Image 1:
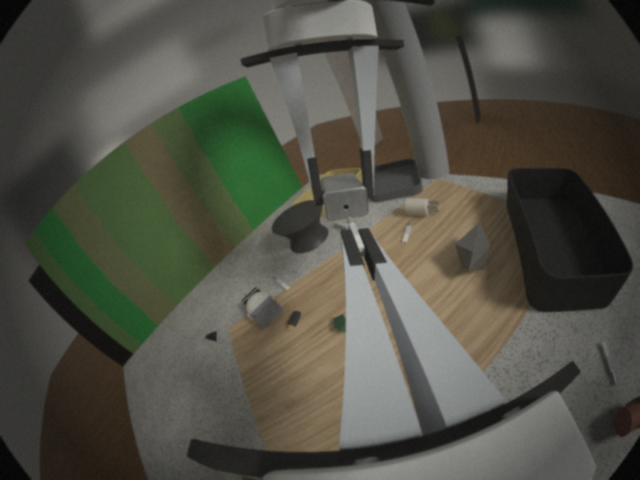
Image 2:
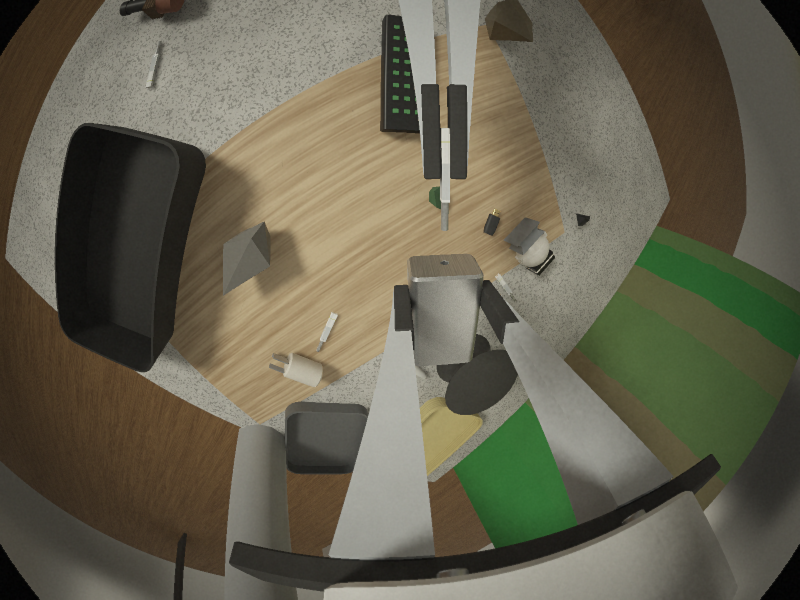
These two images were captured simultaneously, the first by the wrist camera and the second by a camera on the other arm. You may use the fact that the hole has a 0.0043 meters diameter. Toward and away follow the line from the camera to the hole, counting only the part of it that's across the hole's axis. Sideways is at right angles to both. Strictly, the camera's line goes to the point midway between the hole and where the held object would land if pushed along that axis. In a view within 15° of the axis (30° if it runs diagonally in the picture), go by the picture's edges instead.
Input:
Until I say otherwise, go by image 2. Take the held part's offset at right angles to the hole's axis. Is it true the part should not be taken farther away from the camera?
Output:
Yes

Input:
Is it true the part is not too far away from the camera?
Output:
No

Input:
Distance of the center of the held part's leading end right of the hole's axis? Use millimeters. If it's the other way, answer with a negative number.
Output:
0

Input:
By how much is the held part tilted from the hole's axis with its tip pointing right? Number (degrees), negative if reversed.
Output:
0

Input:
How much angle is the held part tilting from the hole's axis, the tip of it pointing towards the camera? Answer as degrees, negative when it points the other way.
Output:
0

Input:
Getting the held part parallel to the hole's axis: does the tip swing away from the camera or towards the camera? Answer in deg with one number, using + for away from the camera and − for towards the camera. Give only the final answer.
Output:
0
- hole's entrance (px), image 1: (346, 207)
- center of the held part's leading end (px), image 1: (349, 219)
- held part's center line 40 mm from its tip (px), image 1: (358, 245)
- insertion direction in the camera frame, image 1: [-0.03, -0.47, 0.88]
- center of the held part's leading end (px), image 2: (444, 229)
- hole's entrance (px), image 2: (444, 262)
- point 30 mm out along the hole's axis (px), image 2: (445, 204)
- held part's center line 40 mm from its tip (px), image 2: (444, 146)
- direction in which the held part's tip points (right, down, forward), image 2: [0.05, 0.82, 0.56]
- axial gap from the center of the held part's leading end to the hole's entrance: 16 mm
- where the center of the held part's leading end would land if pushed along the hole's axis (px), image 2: (444, 259)
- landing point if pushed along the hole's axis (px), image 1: (346, 211)
